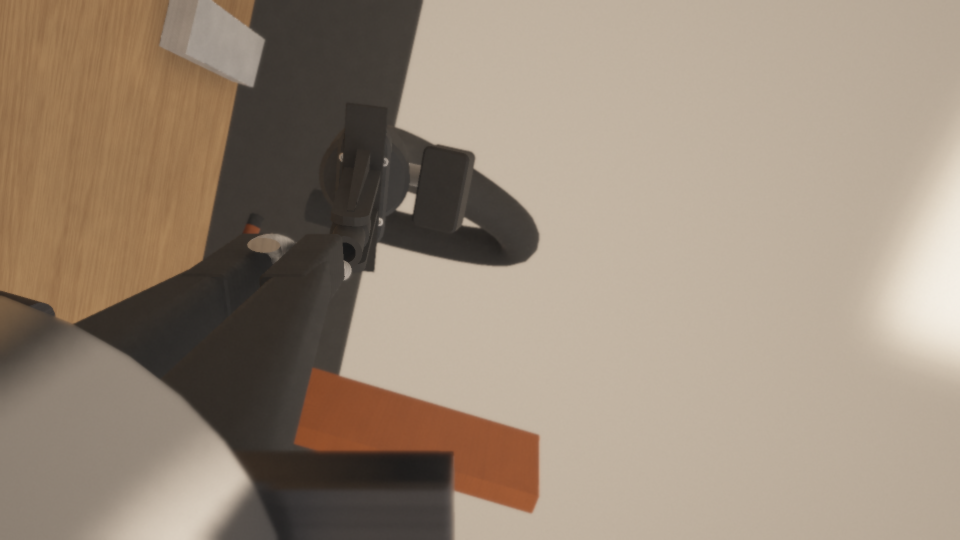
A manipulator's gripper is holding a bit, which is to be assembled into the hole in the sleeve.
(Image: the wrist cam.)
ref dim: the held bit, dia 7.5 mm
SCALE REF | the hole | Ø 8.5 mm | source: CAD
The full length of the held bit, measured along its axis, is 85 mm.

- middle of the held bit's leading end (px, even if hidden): (341, 270)
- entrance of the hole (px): (344, 252)
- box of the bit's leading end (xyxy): [333, 262, 349, 278]
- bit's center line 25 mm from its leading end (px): (325, 265)
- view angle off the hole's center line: 20 deg
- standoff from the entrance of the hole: 0.0157 m
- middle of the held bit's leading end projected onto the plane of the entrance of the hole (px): (345, 256)
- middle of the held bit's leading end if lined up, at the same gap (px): (340, 266)
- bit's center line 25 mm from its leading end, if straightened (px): (334, 297)
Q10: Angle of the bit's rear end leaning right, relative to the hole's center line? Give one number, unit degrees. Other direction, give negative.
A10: -12
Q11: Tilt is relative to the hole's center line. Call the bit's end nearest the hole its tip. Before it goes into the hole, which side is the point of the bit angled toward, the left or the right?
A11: It's angled toward the right.
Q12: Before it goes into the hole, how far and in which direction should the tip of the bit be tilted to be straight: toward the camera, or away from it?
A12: 22° toward the camera
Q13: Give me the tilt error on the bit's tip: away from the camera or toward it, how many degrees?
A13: Away from the camera, 22°
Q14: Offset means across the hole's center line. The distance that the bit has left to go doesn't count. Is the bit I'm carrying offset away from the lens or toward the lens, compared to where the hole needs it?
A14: It's offset away from the lens.
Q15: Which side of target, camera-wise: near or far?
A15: Far.
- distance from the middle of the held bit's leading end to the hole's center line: 0.0015 m
